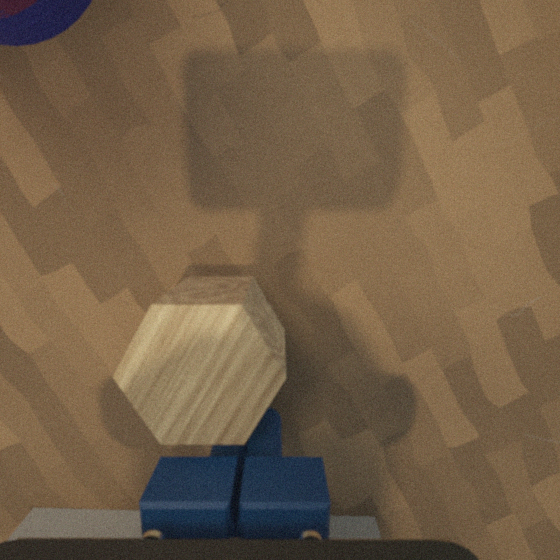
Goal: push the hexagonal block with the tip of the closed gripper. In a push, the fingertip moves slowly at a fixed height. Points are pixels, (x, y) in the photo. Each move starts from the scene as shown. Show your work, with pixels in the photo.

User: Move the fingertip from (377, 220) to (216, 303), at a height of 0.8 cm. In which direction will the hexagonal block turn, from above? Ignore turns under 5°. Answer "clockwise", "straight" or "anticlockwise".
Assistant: Center of mass: (212, 349)
Looking along the push, its line passes 1.1 cm right of the center of mass.
Pushing on the right turns it counterclockwise.
Answer: anticlockwise

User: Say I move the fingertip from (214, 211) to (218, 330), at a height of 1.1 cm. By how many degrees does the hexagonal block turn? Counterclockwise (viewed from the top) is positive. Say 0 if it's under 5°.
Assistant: Center of mass: (212, 349)
The line of the push goes through the center of mass.
That leaves almost no lever to turn it.
Answer: 0

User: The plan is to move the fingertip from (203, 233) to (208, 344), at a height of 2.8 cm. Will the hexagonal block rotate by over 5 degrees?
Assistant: Center of mass: (212, 349)
The line of the push goes through the center of mass.
That leaves almost no lever to turn it.
Answer: No

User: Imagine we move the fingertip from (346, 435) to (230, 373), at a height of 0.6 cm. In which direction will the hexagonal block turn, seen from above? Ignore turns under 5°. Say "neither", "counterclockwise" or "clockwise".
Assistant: Center of mass: (212, 349)
Looking along the push, its line passes 1.1 cm left of the center of mass.
Pushing on the left turns it clockwise.
Answer: clockwise

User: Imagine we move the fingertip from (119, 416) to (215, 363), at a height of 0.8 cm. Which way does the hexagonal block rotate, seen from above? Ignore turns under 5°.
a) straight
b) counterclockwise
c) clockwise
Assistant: Center of mass: (212, 349)
Looking along the push, its line passes 0.8 cm right of the center of mass.
Pushing on the right turns it counterclockwise.
Answer: b

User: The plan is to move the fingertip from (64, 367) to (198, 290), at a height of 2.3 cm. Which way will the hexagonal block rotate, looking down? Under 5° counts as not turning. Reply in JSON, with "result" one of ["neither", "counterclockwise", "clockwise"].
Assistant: Center of mass: (212, 349)
Looking along the push, its line passes 1.8 cm left of the center of mass.
Pushing on the left turns it clockwise.
Answer: {"result": "clockwise"}

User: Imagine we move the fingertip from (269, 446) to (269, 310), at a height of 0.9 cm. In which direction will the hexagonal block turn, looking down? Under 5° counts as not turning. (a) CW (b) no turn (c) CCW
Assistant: Center of mass: (212, 349)
Looking along the push, its line passes 1.7 cm right of the center of mass.
Pushing on the right turns it counterclockwise.
Answer: c
